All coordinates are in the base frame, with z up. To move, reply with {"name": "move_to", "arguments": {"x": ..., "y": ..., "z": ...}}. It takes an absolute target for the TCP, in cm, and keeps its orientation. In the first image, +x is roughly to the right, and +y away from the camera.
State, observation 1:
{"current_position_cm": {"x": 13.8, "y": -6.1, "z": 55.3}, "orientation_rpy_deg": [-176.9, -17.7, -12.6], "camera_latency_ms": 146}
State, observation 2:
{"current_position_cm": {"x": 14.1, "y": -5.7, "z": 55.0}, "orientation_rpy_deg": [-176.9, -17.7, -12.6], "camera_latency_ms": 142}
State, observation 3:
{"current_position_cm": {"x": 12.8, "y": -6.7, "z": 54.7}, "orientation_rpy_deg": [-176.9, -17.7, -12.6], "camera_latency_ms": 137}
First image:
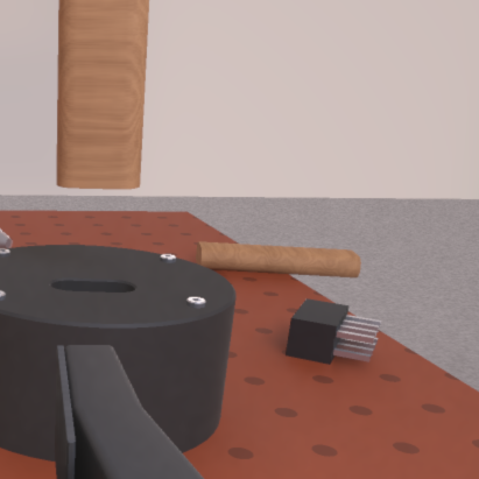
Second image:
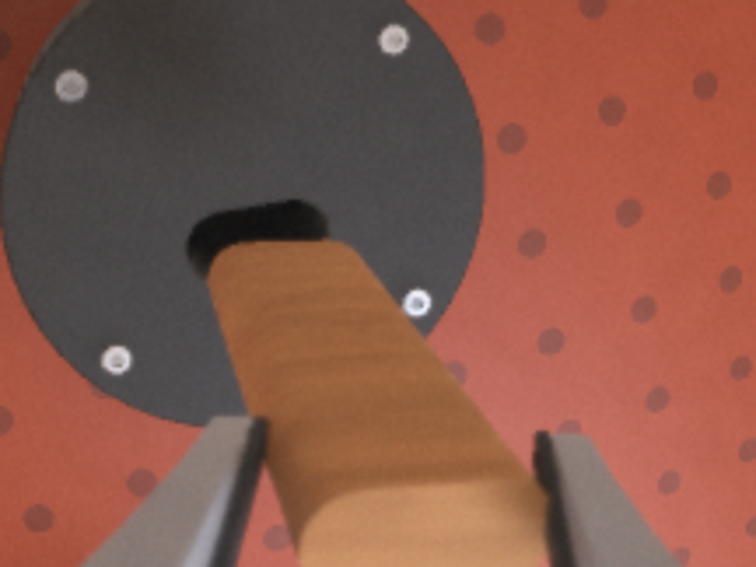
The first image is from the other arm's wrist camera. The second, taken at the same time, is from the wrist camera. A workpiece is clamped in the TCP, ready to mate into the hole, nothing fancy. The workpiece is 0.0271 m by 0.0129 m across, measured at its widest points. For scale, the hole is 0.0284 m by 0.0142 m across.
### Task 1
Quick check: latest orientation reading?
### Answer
[-176.9, -17.7, -12.6]
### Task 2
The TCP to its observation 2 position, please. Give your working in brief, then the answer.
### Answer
Now at {"x": 12.8, "y": -6.7, "z": 54.7}
Move by {"x": 1.3, "y": 1.0, "z": 0.3}
x: 12.8 + 1.3 = 14.1
y: -6.7 + 1.0 = -5.7
z: 54.7 + 0.3 = 55.0
Final answer: {"name": "move_to", "arguments": {"x": 14.1, "y": -5.7, "z": 55.0}}
